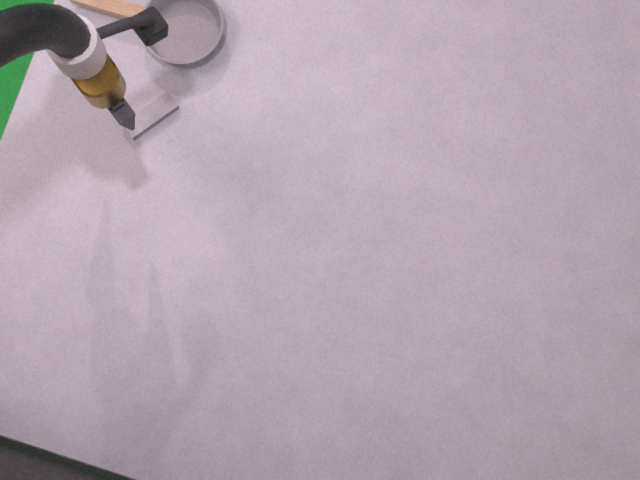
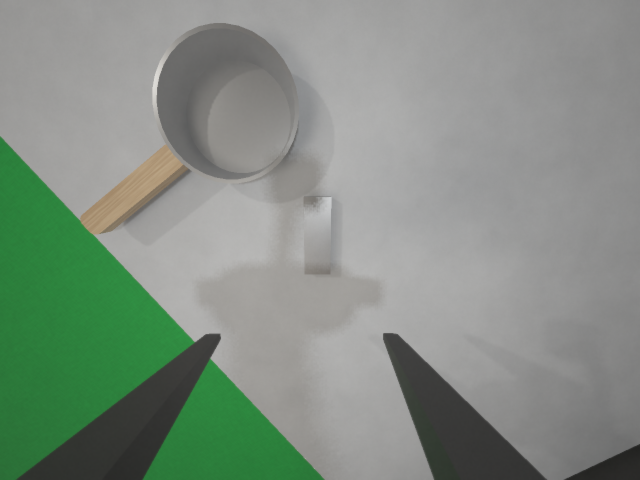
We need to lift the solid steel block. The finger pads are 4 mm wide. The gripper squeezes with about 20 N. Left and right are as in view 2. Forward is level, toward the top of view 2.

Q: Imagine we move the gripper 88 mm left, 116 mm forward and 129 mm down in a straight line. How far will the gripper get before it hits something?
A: About 155 mm
